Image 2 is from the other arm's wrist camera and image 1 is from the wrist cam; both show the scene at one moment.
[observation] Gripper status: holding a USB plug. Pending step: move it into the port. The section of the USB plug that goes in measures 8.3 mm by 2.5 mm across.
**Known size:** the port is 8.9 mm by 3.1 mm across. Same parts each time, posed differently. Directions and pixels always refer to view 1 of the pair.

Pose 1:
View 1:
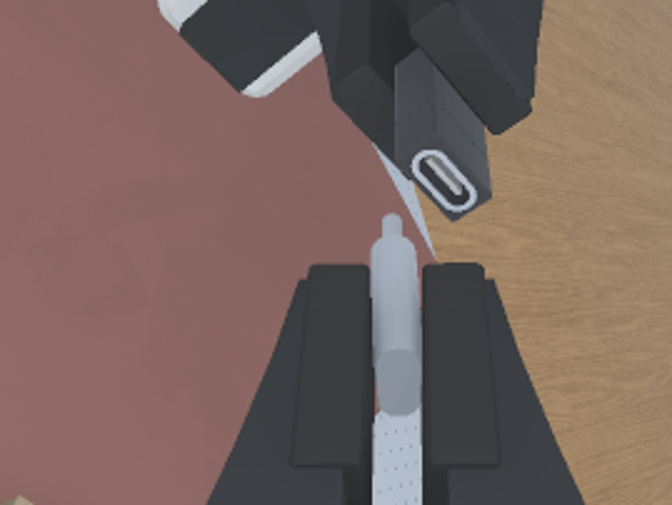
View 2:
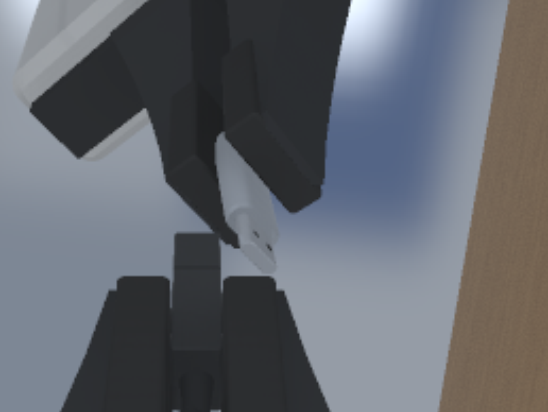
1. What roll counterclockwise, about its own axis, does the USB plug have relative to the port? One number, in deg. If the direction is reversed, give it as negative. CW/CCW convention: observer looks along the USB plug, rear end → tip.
-37.5
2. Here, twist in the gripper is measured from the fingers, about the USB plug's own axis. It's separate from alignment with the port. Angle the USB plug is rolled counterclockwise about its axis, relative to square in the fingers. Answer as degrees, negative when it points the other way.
1.1
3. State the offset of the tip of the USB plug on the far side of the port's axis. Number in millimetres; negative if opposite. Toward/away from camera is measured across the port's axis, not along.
6.8
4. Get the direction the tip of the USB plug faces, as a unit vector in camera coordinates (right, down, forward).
[-0.03, -0.67, 0.75]

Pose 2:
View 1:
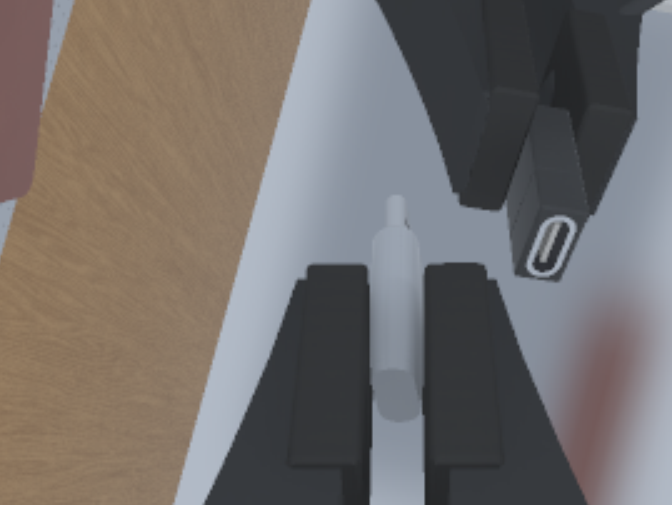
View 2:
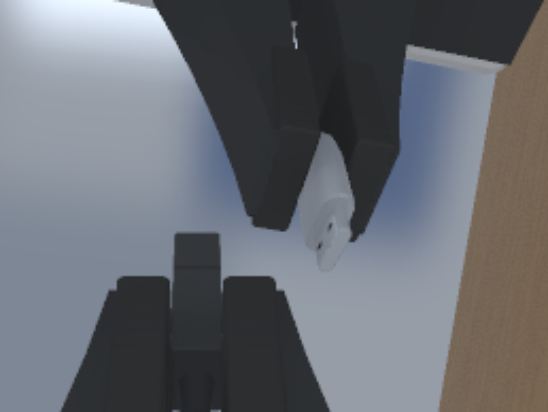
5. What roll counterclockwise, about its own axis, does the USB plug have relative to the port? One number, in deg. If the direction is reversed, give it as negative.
18.8
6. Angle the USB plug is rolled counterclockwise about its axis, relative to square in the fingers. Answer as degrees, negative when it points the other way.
7.6
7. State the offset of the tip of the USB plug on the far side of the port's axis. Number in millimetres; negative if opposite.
-7.9
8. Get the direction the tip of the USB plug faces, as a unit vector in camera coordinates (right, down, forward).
[0.01, -0.80, 0.61]

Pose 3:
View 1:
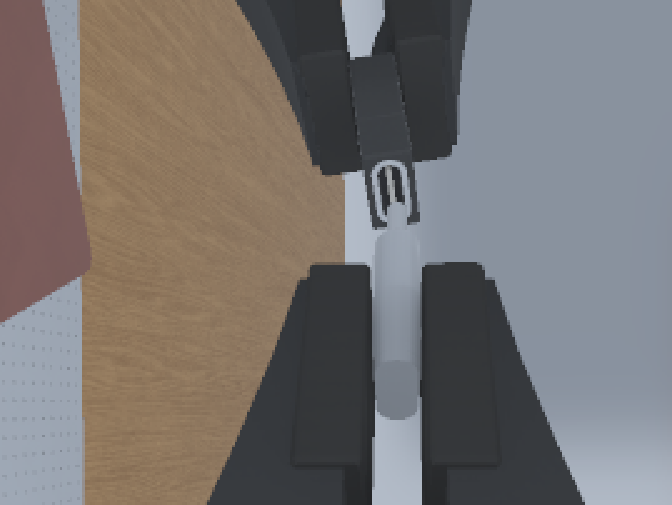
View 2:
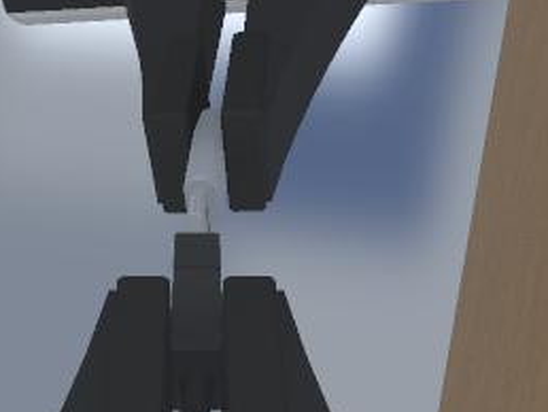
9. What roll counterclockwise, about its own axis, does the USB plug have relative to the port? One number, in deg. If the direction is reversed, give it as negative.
-5.9
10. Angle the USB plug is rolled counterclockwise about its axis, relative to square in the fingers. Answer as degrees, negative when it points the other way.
0.0
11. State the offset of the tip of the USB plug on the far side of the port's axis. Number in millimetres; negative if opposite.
-0.1
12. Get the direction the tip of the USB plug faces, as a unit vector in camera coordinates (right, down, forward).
[0.00, -0.74, 0.67]

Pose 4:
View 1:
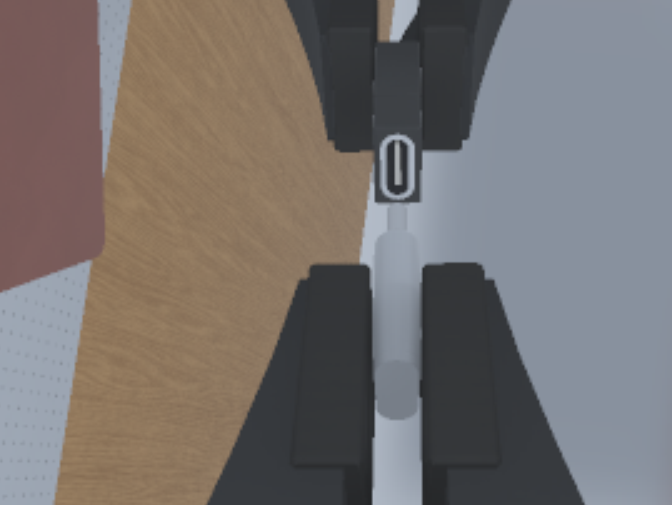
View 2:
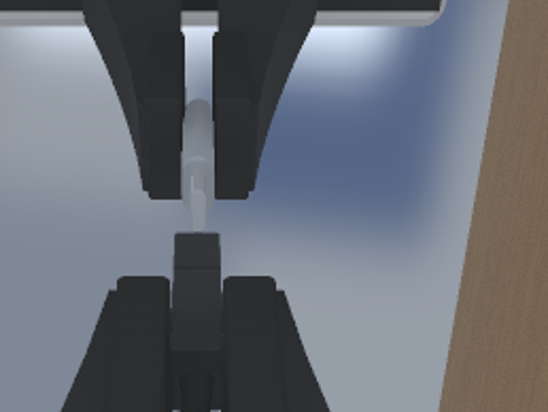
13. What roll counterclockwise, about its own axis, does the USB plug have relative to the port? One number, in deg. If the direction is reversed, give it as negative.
0.0
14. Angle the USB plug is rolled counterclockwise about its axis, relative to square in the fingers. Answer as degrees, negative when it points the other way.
0.0
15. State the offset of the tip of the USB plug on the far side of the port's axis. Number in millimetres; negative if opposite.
0.0
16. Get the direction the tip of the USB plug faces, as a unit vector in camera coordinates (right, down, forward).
[0.00, -0.74, 0.67]

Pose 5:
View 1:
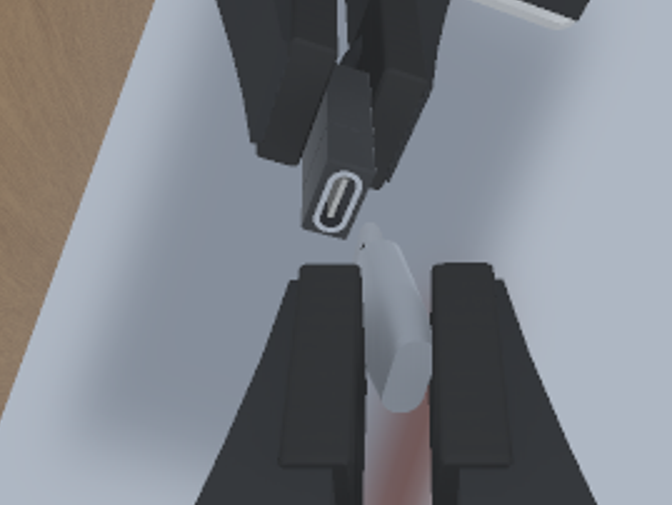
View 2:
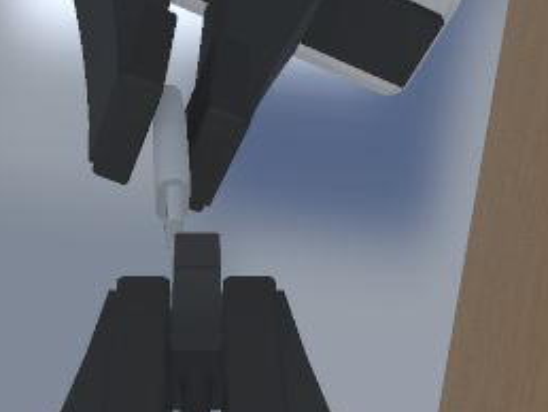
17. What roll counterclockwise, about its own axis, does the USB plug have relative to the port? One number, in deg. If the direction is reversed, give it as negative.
4.3
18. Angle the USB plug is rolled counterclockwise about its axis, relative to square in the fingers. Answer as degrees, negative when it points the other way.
-15.9
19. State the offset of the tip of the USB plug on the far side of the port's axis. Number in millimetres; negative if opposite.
1.6
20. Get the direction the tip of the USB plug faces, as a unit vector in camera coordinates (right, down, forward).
[-0.20, -0.60, 0.77]

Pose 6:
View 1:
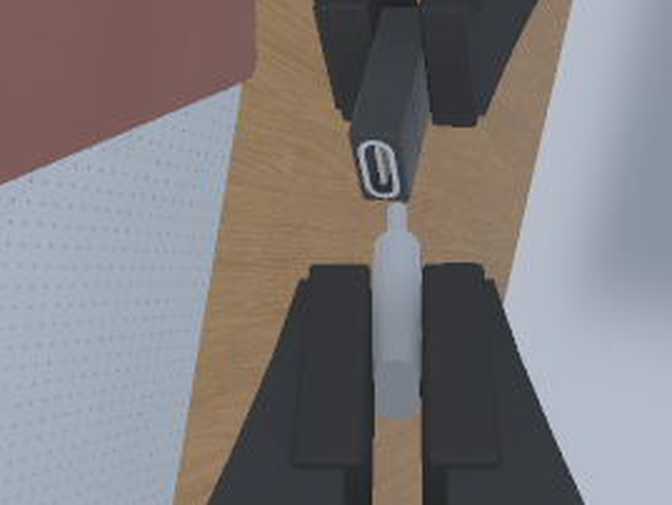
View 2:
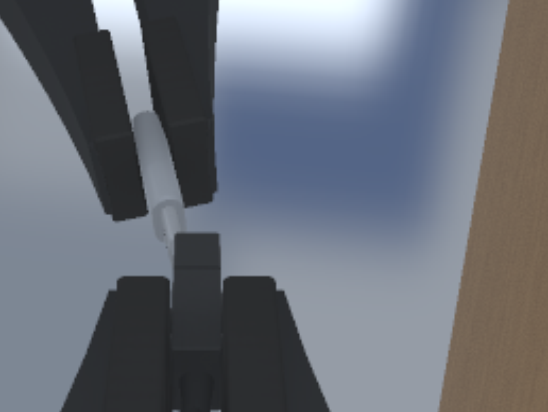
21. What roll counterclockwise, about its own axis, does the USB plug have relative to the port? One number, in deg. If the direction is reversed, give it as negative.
-5.2
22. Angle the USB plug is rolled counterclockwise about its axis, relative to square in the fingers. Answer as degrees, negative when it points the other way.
0.0
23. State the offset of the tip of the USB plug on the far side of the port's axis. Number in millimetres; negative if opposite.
2.2
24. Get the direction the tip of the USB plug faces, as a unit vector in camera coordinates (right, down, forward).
[0.00, -0.74, 0.67]
